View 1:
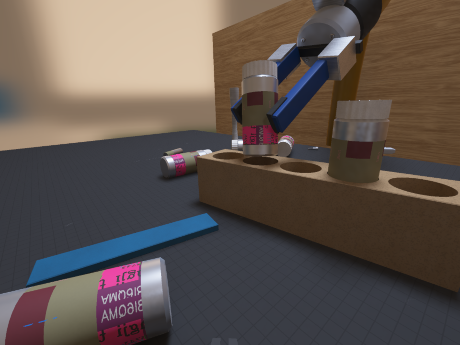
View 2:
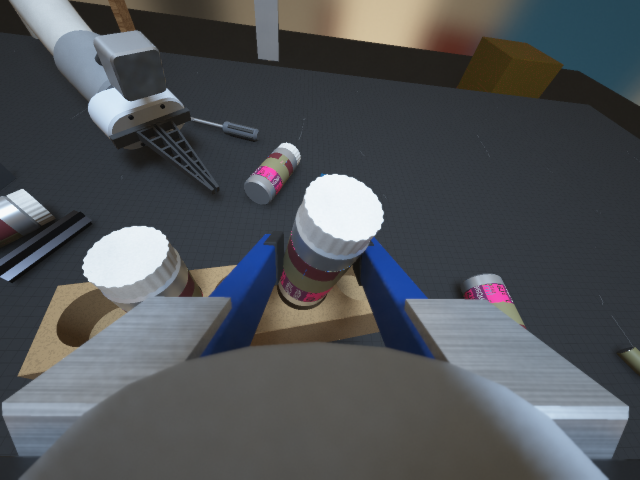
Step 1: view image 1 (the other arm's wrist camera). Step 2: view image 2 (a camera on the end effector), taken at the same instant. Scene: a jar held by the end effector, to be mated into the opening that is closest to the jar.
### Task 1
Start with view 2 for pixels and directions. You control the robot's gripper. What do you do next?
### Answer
Tilt the jar's top 9 degrees left and 6 degrees to the far side, pivoting on its leading end. Then slide it straight in.
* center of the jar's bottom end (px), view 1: (260, 155)
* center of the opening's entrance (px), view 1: (260, 160)
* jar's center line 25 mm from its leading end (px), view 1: (260, 130)
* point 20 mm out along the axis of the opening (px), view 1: (260, 141)
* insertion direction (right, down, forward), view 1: [0.02, 0.95, 0.30]
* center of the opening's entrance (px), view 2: (302, 285)
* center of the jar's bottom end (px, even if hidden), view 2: (303, 281)
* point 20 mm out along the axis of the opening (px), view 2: (304, 271)
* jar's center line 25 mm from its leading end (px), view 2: (311, 266)
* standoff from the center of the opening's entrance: 5.3 mm
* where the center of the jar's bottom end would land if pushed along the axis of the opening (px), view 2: (302, 284)
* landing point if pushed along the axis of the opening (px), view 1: (260, 160)
